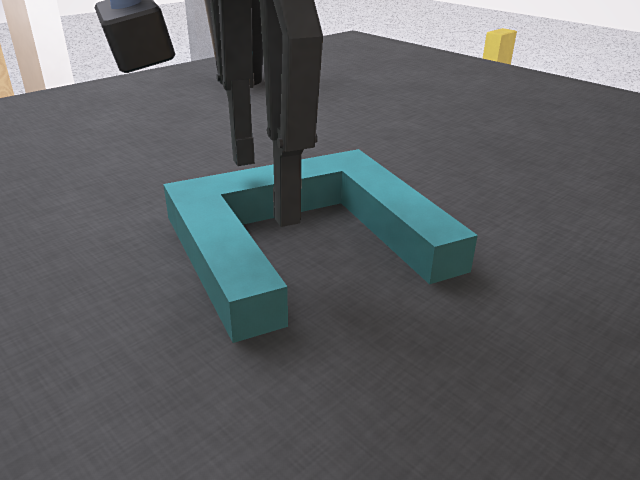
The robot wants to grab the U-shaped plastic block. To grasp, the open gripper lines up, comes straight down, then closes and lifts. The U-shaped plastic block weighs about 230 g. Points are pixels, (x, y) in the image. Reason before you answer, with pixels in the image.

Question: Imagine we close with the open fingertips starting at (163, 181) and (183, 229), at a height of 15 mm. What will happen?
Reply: Way in: a finger hits the U-shaped plastic block at (180, 216).
Answer: A finger hits the U-shaped plastic block on the way in.
